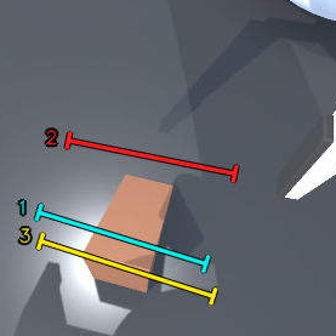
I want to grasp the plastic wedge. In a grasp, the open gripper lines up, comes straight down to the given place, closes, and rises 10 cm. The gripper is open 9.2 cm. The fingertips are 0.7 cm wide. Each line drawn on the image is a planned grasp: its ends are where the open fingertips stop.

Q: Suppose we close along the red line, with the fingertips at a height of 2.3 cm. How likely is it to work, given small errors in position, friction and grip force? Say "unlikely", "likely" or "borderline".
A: unlikely
